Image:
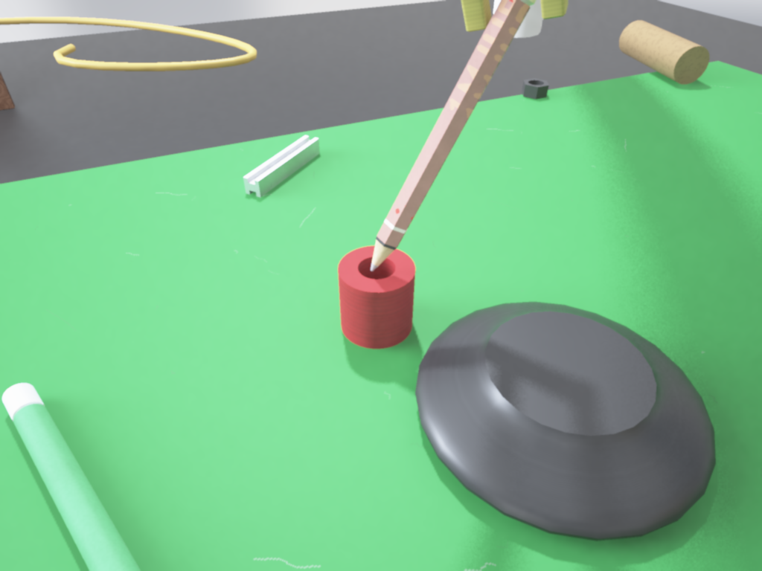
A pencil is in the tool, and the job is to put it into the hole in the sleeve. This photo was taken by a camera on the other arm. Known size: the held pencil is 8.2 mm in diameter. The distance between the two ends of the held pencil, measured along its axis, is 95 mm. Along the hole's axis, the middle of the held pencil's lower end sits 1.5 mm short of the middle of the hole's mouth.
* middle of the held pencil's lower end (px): (371, 270)
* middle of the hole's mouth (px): (376, 267)
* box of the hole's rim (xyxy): [357, 256, 395, 279]
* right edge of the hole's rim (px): (395, 267)
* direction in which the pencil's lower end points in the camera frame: [-0.44, 0.78, 0.45]
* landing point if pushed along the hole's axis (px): (371, 274)
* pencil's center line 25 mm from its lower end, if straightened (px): (371, 202)
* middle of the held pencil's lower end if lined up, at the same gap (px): (376, 264)
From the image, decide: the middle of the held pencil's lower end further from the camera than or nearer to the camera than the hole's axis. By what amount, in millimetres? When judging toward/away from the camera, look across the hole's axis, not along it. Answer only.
3.4 mm nearer
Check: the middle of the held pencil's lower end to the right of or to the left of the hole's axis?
left
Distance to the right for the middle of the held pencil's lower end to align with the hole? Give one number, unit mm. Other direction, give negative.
1.6
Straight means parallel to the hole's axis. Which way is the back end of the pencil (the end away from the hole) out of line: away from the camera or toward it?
Away from the camera
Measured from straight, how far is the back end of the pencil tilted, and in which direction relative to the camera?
9°, away from the camera
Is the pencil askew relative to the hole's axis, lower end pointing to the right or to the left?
left
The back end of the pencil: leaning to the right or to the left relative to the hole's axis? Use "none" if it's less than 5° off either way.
right
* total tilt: 27°
